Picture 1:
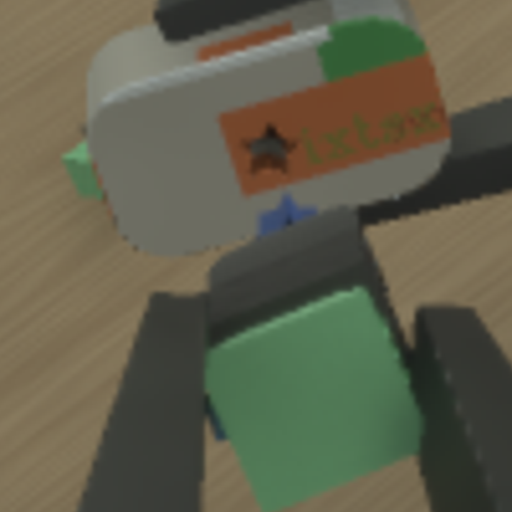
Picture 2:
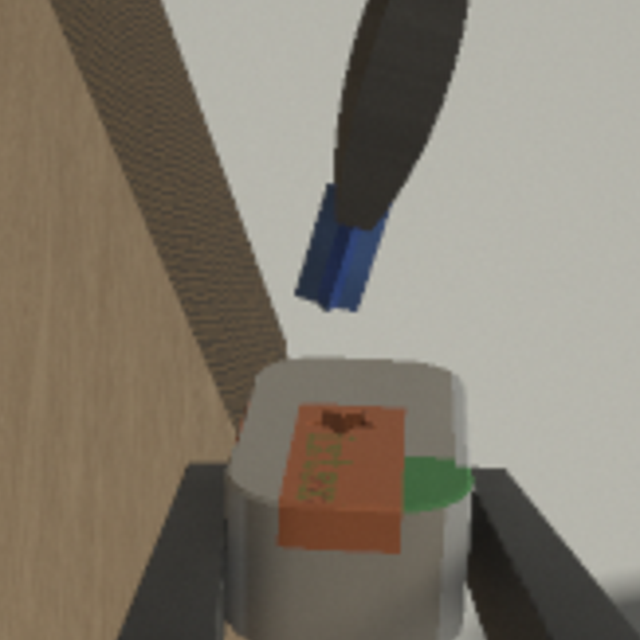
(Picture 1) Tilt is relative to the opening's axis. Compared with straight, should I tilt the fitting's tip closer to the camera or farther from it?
Closer to the camera.
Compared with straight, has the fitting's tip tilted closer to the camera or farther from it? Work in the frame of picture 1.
Farther from the camera.
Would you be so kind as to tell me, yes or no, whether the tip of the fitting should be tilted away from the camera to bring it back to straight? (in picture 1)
No
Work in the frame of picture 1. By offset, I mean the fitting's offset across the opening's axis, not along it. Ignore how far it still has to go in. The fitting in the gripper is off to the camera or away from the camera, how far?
Away from the camera, 2.0 mm.
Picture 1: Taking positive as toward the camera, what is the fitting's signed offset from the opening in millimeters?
-2.0 mm
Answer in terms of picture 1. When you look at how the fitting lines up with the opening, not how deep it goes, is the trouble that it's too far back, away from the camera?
Yes
